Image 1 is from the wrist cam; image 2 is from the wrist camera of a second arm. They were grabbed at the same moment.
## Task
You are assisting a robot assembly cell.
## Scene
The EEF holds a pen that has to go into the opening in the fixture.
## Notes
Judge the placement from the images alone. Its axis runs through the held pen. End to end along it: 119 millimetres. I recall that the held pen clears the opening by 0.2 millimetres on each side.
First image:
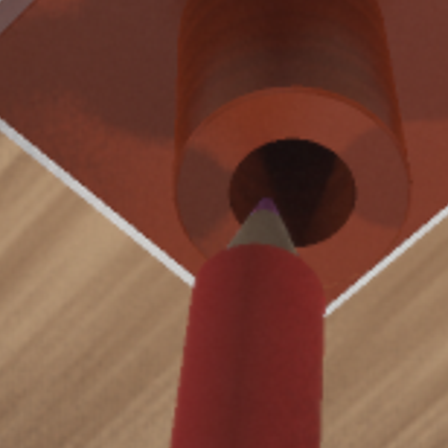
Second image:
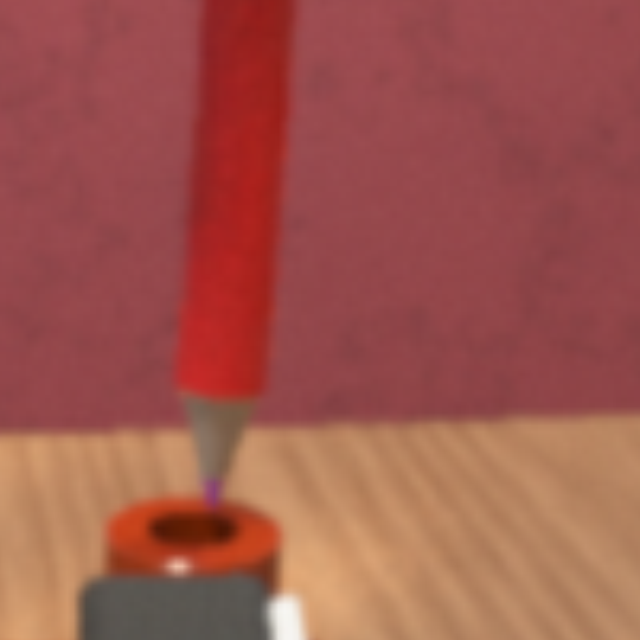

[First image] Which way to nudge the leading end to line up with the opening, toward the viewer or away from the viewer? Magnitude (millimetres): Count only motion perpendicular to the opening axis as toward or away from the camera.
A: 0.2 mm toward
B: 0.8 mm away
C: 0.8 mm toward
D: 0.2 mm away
B

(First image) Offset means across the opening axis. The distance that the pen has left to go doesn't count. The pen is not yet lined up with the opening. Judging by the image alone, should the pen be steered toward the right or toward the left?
Toward the right

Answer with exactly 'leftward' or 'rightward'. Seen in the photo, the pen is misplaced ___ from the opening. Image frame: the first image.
leftward

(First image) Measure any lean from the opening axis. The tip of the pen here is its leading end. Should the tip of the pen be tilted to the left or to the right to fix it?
The tip should be tilted to the left.

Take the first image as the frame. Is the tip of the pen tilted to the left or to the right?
The tip is tilted to the right.

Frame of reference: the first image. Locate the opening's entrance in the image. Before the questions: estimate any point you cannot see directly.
[292, 193]

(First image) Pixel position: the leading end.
[266, 203]

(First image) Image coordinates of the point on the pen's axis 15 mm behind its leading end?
[257, 308]

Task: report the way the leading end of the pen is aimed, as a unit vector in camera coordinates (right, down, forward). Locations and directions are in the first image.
[0.14, -0.38, 0.92]

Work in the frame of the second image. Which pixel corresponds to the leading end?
[211, 504]

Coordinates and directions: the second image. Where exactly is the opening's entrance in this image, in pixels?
[194, 529]

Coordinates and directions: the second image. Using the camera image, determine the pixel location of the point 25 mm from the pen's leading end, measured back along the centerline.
[228, 290]

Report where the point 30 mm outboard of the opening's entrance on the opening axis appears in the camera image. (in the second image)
[201, 274]

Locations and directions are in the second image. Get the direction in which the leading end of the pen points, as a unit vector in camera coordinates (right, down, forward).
[-0.05, 0.97, 0.24]

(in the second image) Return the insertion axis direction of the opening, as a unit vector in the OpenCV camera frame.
[0.00, 0.96, 0.29]

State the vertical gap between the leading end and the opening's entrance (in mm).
2.5 mm

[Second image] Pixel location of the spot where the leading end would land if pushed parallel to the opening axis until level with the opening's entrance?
[211, 525]

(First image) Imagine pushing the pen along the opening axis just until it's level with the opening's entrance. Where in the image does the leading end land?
[265, 187]

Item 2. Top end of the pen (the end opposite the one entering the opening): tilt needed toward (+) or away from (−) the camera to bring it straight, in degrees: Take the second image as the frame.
3°
